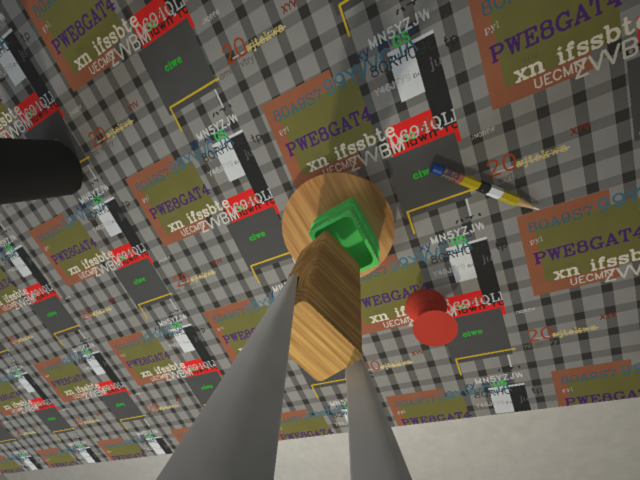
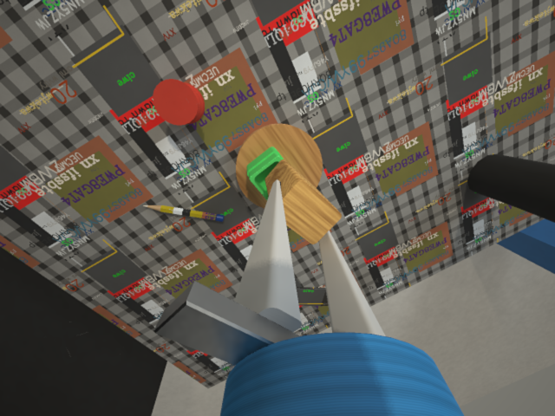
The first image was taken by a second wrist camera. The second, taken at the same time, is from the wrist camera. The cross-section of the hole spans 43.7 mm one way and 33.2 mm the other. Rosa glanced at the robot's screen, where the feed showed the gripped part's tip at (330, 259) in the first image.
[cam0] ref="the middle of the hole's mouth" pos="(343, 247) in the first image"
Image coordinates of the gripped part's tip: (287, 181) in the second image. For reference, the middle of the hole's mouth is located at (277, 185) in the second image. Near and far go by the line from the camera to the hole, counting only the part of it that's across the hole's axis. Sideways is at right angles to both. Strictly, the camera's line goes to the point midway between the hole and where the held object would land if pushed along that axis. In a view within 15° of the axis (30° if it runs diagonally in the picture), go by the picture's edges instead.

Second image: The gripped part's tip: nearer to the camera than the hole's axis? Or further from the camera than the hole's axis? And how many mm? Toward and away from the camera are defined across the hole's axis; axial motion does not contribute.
Nearer, 2.0 mm
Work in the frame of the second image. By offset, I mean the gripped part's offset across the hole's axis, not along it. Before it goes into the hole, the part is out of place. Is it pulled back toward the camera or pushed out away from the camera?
Pulled back
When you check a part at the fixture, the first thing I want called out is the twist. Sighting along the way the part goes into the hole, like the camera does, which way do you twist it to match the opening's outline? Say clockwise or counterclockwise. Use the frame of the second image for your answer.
clockwise
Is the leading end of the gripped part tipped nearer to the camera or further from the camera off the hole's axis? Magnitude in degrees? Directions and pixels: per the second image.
Further, 4 degrees
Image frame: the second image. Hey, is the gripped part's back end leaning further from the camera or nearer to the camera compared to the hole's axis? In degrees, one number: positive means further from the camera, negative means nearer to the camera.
-4
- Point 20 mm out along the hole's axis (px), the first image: (341, 257)
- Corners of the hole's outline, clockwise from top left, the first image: (312, 233), (348, 214), (375, 262), (338, 278)
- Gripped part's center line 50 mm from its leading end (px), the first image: (321, 298)
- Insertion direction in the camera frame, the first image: [0.16, -0.30, 0.94]
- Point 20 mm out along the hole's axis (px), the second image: (280, 191)
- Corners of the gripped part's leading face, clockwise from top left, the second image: (282, 158), (311, 183), (292, 203), (263, 180)
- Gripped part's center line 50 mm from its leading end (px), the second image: (297, 197)
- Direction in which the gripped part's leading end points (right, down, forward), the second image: [-0.11, -0.35, 0.93]
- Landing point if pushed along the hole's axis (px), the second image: (285, 178)
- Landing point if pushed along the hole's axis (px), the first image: (331, 254)
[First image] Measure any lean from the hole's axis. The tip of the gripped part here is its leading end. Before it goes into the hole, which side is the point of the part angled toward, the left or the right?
It's angled toward the left.
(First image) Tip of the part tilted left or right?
Left
